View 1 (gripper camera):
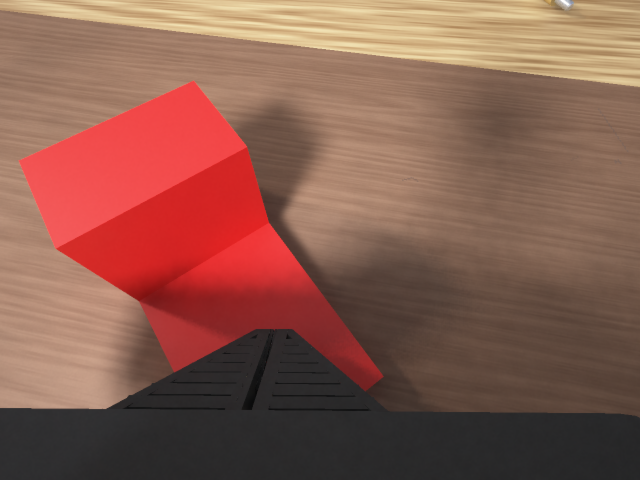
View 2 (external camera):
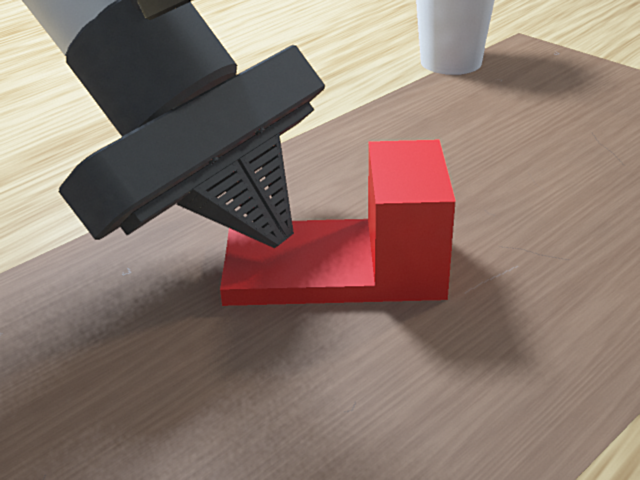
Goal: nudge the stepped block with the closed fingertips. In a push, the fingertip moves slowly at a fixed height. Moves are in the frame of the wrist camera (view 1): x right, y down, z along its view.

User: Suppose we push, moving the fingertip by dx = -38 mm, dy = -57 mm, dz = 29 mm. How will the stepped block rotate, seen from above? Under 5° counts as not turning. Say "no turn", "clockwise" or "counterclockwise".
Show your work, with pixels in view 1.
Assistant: The push goes from [274, 334] to [189, 177].
In view 1, it goes mostly up.
The center of mass is at [194, 241].
The push's line passes right of the center of mass.
Pushing up, right of the center of mass, turns it counterclockwise.
Answer: counterclockwise
